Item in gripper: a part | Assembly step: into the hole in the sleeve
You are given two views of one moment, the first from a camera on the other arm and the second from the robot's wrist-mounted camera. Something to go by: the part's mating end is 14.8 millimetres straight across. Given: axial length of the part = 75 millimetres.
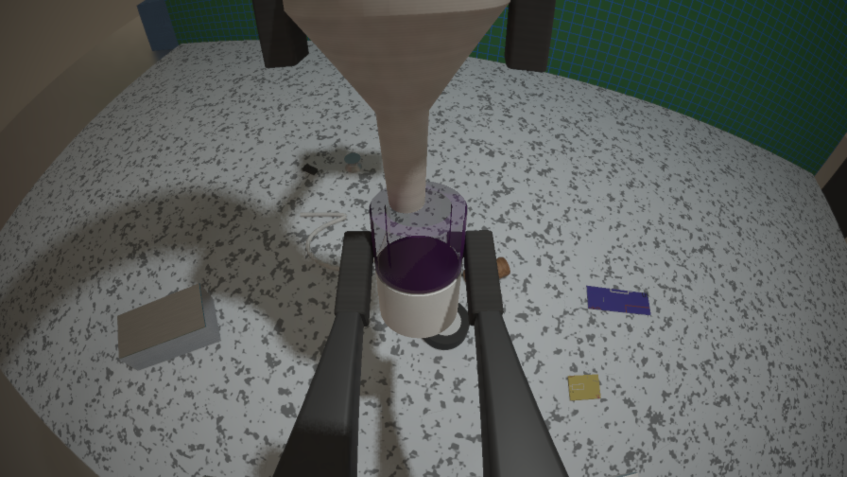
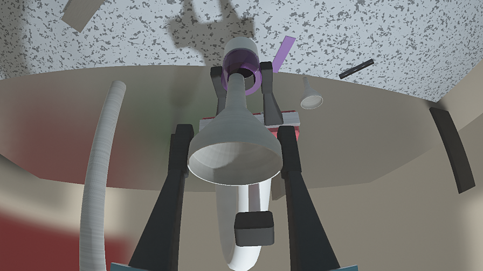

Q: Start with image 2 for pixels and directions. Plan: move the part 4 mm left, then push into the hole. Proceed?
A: No. That move goes the wrong way. Tilt the part's rear end 6 deg closer to the camera, pivoting on its tip. Move the part 4 mm right. Then guide it straight in.
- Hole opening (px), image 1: [418, 206]
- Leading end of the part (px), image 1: [406, 201]
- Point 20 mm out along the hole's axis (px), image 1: [418, 150]
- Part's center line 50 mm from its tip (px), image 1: [399, 51]
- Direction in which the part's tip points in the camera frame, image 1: [0.01, 0.70, 0.72]
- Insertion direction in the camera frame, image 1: [-0.01, 0.77, 0.64]
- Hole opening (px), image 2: [241, 79]
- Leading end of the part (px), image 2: [236, 79]
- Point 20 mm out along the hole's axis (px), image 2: [241, 95]
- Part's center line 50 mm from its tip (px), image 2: [235, 131]
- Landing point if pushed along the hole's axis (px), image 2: [236, 78]
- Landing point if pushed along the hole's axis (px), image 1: [406, 203]

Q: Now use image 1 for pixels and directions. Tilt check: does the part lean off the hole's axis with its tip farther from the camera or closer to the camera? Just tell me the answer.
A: Farther

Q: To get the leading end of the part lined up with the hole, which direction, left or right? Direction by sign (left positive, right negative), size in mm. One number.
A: -4
